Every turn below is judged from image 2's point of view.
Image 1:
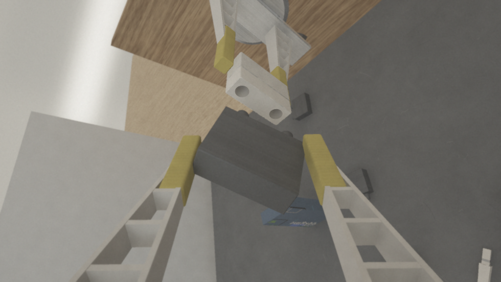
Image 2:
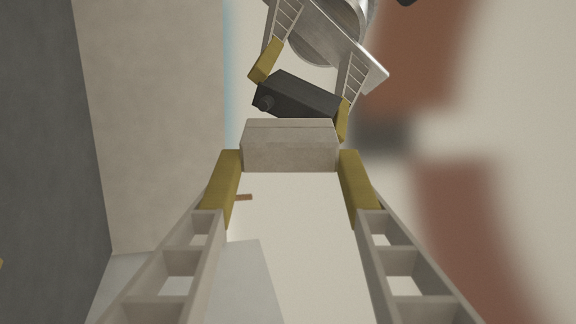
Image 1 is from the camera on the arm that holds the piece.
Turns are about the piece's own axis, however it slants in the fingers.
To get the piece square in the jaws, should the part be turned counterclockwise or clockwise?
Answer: Clockwise
